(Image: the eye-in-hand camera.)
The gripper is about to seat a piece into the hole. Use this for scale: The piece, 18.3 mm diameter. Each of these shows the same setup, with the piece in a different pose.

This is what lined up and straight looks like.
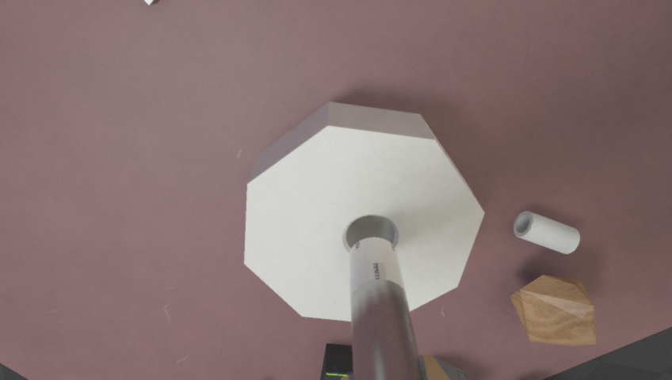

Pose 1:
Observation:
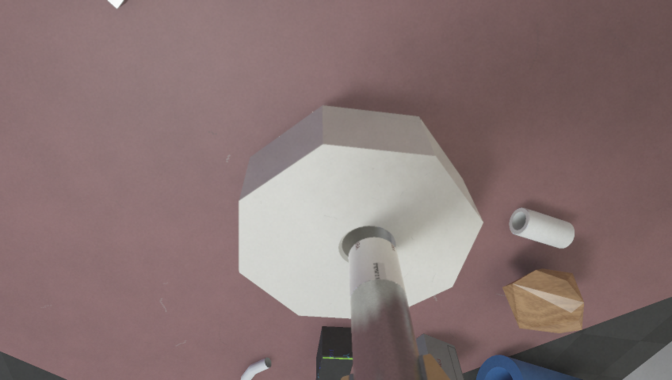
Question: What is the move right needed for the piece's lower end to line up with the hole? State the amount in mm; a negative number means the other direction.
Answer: -2
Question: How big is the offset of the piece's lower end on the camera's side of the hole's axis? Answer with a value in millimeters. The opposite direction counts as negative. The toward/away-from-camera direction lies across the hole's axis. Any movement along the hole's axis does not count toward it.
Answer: 3
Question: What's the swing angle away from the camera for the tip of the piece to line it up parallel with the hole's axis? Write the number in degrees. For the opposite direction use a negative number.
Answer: -9
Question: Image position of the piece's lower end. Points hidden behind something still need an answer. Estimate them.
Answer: [372, 256]

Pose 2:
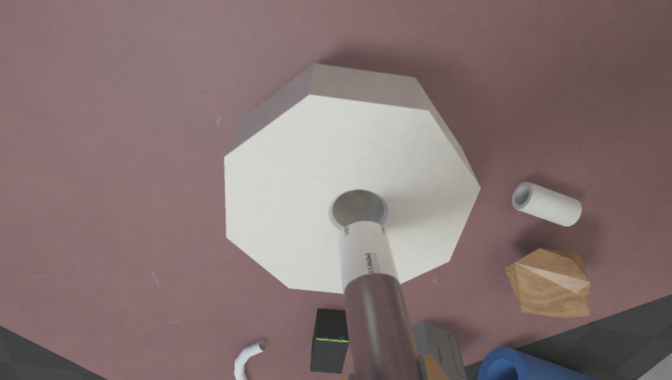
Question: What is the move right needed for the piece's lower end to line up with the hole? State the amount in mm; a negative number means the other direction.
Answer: -1
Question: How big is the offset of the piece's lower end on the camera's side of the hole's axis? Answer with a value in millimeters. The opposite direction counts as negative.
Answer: -3
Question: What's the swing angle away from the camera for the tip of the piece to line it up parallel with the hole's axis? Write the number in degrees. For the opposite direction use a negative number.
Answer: 4
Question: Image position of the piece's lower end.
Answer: [362, 238]

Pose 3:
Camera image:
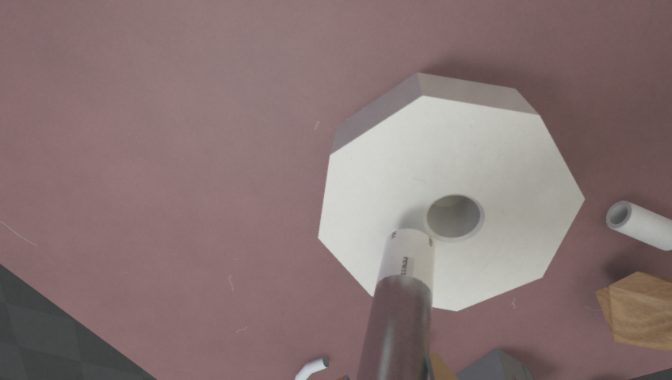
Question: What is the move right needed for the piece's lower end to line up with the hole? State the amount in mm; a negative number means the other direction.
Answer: 17
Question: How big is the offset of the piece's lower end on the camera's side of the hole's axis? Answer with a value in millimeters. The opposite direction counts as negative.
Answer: -2
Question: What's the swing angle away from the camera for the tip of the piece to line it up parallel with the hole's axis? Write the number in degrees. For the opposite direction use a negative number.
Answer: 2
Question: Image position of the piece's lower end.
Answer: [409, 247]

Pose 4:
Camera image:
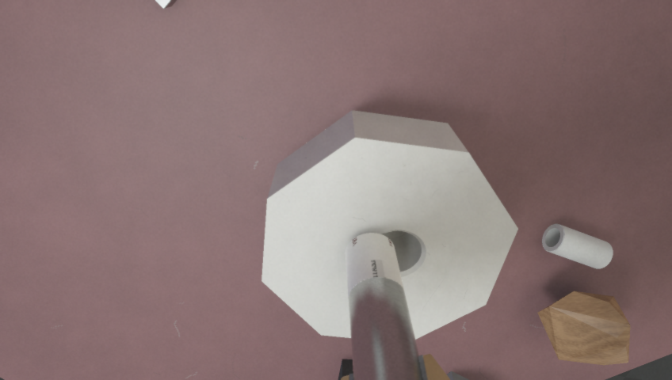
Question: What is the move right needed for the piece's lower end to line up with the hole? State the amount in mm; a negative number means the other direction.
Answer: 9
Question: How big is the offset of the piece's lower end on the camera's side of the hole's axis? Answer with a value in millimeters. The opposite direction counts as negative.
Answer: 4
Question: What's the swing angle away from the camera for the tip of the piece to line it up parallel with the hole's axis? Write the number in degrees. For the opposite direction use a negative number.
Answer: 3
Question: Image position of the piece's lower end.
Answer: [369, 251]

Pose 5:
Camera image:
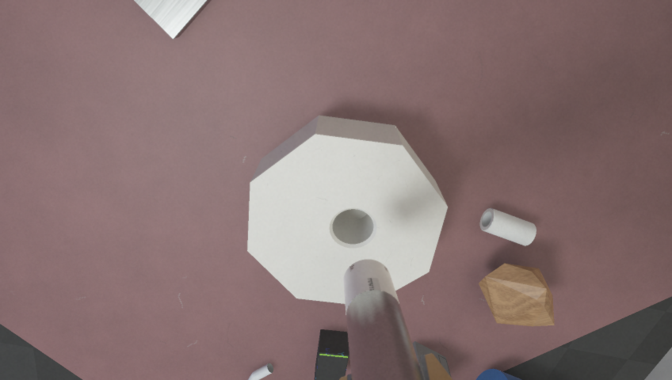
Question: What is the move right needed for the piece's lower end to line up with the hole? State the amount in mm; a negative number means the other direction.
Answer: -5
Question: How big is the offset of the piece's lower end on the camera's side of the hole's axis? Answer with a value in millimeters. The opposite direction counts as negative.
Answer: 2
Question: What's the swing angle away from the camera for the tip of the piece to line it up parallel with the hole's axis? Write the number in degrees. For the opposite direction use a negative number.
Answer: -10
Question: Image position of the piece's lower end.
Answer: [366, 280]

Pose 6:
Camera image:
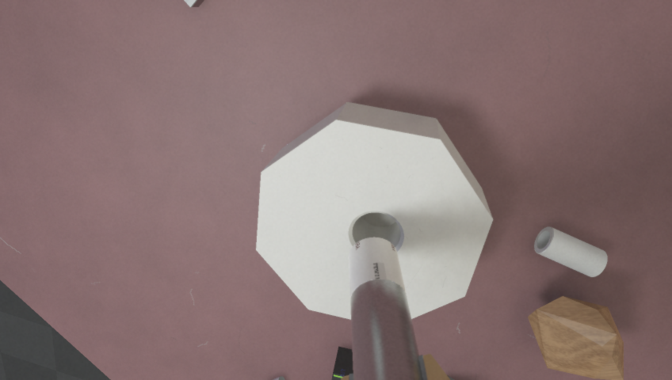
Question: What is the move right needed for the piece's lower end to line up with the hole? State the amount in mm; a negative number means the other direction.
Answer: 0
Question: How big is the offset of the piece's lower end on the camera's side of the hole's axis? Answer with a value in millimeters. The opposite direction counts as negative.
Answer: 0
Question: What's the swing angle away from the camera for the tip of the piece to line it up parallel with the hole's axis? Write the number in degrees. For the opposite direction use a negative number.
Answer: 3
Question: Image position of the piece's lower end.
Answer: [372, 256]

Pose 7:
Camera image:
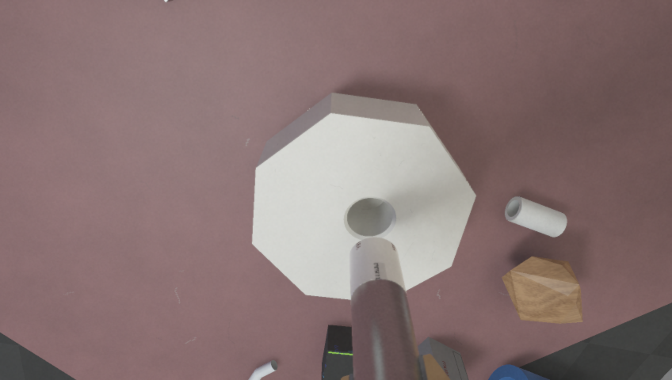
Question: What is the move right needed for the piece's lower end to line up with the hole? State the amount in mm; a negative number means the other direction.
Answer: 0
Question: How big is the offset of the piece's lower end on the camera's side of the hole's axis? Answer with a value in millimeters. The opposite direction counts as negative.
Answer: 0
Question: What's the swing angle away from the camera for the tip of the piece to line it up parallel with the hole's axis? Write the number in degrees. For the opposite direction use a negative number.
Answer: 0
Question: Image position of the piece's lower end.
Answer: [373, 256]
